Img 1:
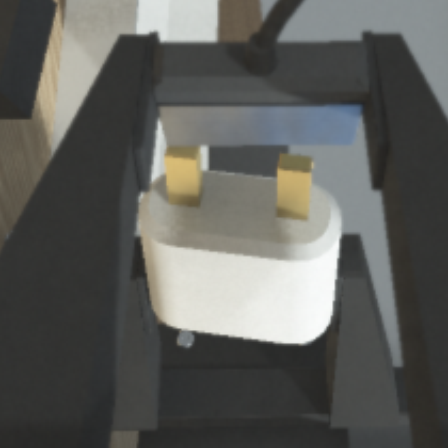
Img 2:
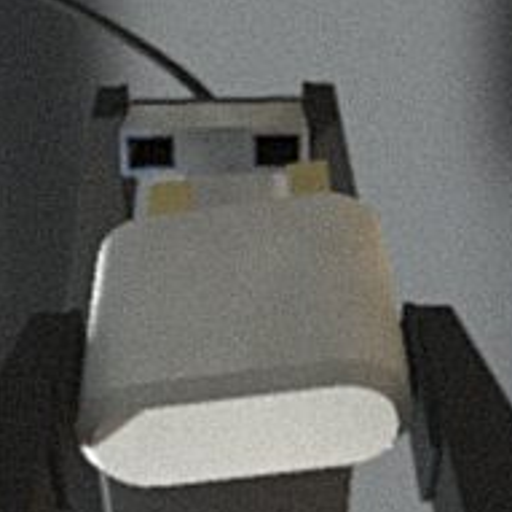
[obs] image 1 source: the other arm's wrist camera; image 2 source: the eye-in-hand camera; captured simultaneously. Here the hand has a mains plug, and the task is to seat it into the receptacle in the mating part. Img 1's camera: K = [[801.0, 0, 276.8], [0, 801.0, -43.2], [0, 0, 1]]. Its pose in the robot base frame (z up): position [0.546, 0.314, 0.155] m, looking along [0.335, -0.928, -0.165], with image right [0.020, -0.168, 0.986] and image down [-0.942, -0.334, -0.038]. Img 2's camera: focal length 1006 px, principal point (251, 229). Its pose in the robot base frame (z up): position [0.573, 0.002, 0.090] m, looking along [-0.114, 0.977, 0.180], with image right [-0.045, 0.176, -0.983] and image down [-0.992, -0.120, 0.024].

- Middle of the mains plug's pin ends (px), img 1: (238, 154)
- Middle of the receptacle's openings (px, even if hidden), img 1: (260, 122)
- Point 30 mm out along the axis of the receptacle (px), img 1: (261, 177)
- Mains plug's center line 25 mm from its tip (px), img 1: (240, 232)
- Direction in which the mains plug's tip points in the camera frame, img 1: [0.01, -0.80, -0.60]
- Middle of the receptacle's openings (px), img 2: (214, 151)
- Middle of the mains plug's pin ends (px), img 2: (239, 179)
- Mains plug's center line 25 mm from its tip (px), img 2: (241, 288)
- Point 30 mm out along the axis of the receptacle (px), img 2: (210, 209)
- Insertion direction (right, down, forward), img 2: [-0.01, -0.35, 0.94]
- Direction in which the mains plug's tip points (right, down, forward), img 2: [-0.02, -0.65, 0.76]
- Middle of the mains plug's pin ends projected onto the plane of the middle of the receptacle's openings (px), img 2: (239, 152)
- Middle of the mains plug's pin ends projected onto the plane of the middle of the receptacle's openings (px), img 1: (236, 124)
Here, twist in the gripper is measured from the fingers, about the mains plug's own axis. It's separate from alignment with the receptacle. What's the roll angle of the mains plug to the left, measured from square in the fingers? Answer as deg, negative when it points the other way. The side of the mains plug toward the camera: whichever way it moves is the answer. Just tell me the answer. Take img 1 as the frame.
8.6
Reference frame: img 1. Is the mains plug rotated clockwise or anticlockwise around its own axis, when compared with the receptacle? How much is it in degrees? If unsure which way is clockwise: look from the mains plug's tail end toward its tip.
8.6° anticlockwise
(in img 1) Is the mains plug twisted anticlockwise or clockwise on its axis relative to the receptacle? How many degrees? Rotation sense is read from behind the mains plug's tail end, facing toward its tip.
8.6° anticlockwise
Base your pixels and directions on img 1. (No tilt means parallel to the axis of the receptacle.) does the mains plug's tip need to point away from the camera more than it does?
no
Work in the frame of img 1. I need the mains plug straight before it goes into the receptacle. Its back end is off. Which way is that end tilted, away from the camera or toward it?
Toward the camera.
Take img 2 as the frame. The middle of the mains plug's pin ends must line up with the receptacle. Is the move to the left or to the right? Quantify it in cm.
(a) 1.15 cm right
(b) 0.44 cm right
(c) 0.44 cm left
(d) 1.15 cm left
c
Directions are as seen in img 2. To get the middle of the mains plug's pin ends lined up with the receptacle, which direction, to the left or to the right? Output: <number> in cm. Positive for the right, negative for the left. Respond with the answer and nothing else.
-0.44
